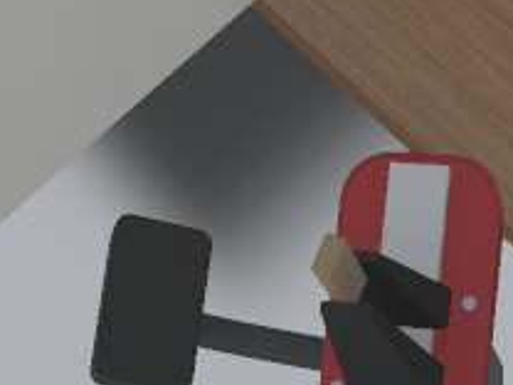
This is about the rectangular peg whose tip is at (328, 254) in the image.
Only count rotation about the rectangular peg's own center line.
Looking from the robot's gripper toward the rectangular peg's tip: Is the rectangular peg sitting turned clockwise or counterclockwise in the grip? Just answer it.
counterclockwise
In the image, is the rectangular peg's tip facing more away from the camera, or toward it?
toward
